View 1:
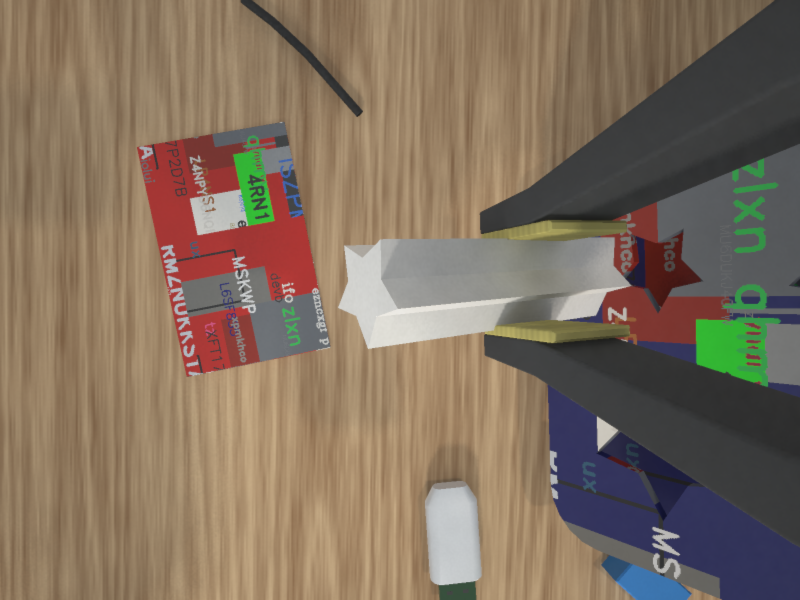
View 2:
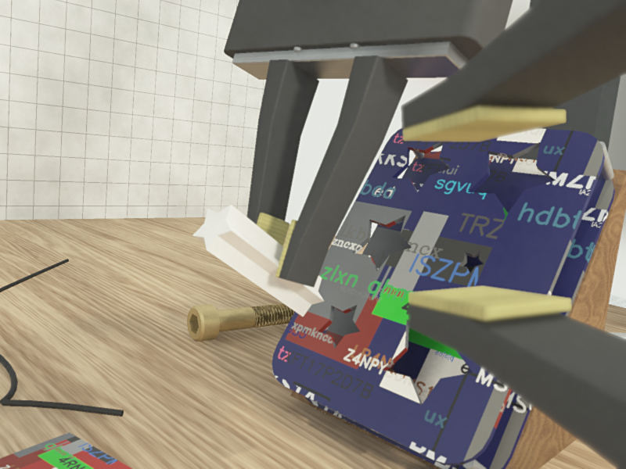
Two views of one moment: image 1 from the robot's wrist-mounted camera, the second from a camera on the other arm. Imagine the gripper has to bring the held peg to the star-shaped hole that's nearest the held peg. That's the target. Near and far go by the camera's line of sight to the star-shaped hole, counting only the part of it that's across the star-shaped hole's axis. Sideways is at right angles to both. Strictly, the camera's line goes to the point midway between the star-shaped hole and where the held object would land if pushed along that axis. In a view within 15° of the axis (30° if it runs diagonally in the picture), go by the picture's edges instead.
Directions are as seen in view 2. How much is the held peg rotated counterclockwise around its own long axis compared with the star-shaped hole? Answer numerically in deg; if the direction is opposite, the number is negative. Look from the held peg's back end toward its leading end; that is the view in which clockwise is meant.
0
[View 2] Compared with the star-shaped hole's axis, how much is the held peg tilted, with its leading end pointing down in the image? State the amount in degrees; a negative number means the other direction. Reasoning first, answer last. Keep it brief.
Leading end at [307, 295]
50 mm back along its center line: [244, 248]
If it were straight, that would be at [245, 242]
The difference has a component of 5.5 px down in the image
At about 2.39 px/mm, that's 5.5 / 2.39 = 2.3 mm
Its back end leans asin(2.3 / 50) = 3° that way, so its leading end points up in the image
Final answer: -3
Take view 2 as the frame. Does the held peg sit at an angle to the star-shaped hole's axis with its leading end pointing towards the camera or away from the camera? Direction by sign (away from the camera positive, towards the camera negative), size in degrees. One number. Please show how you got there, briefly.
If it were straight, the held peg would be seen about 43° from end-on
It's seen about 41° from end-on
Its back end leans 43 - 41 = 2° towards the camera, so its leading end points away from the camera
Final answer: 2
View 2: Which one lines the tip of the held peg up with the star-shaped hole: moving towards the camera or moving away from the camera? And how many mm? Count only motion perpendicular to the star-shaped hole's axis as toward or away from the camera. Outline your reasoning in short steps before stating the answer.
View 2: leading end at [307, 295], star-shaped hole at [339, 324]
View 1: leading end at [593, 273], star-shaped hole at [656, 268]
Let g be the gap along the axis, d the offset away from view 2's camera, and s the offset downward in view 2
s ≈ -0.2 mm
In view 2 it looks 20.6 mm out along the axis: 0.63 g + 0.78 d = 20.6
In view 1 it looks 0.9 mm across the axis (down is positive): -0.96 d - 0.27 s = 0.9
Solving: g = 33.8 mm, d = -0.9 mm
Final answer: away, 0.9 mm
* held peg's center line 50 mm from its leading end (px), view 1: [447, 284]
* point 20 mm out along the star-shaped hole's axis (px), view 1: [621, 269]
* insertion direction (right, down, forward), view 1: [0.78, -0.05, 0.62]
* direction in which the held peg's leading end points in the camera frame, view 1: [0.81, -0.07, 0.58]
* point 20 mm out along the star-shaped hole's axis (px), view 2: [320, 307]
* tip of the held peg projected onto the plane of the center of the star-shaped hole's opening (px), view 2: [341, 324]
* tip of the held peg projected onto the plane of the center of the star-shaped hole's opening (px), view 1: [656, 271]
